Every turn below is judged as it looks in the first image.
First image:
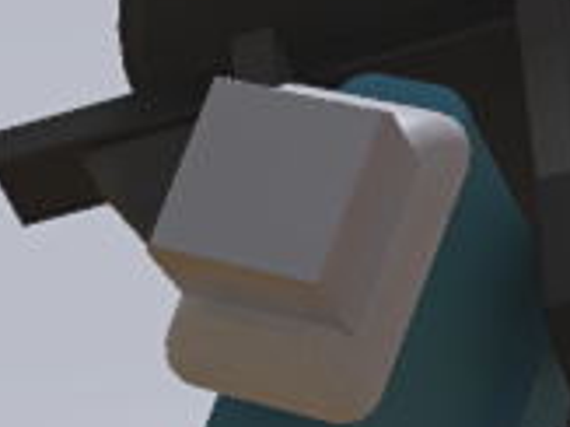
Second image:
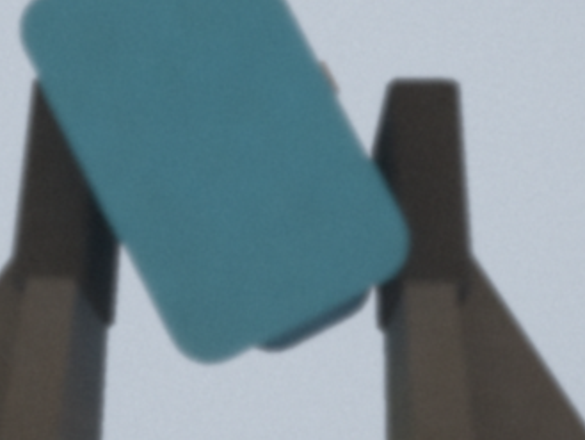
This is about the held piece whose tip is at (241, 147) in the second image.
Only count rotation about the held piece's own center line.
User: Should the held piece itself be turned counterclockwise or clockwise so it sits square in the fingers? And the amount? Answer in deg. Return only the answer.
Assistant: Counterclockwise, 28°
